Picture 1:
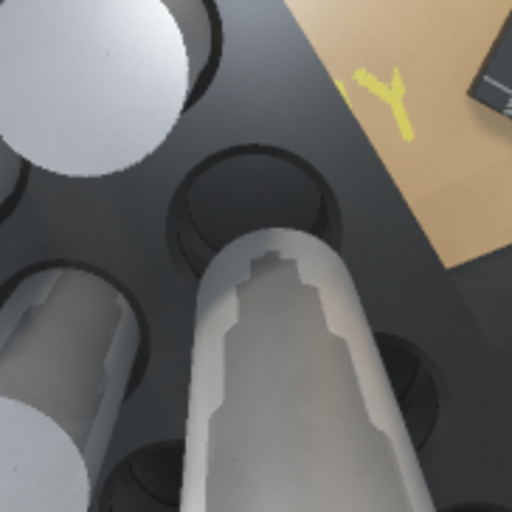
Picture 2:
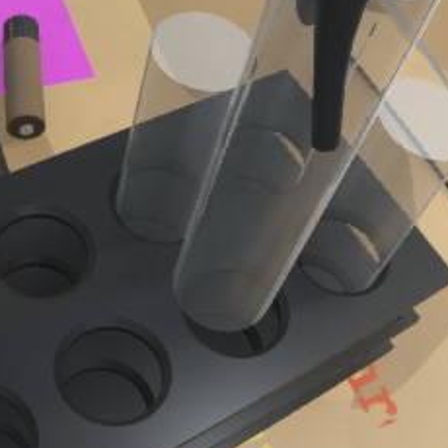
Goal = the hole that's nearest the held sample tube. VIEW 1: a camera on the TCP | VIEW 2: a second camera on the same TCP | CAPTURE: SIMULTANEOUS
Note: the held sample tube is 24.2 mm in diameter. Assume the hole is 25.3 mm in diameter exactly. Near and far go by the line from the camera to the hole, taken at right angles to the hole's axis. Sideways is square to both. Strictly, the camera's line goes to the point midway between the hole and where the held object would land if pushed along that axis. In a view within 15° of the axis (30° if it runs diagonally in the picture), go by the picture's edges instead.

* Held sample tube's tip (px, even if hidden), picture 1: (276, 303)
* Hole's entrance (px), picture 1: (254, 231)
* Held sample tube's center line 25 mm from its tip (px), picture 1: (283, 357)
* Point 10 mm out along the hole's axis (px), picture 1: (253, 245)
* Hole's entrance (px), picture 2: (236, 307)
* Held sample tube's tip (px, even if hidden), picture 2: (221, 287)
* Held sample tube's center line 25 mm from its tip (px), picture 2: (244, 235)
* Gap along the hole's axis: 16.6 mm
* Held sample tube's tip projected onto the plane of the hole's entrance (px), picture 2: (208, 317)
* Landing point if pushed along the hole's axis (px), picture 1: (274, 276)

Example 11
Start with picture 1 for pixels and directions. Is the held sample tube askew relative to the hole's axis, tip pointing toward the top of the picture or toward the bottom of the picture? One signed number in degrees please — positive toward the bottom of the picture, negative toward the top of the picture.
-1

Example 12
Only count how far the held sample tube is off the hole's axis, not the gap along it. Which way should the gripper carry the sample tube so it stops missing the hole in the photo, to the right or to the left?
It should carry it to the left.

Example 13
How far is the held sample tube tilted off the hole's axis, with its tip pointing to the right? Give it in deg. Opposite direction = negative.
-1

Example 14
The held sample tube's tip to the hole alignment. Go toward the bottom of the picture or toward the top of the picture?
Up

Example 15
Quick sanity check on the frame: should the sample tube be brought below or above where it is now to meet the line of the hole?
Above

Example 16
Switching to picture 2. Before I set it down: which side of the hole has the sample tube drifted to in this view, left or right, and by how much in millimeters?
Left, 5.3 millimeters

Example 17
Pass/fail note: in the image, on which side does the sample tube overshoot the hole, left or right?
Left

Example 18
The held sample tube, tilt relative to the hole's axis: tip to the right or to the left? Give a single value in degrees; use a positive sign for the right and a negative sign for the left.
0
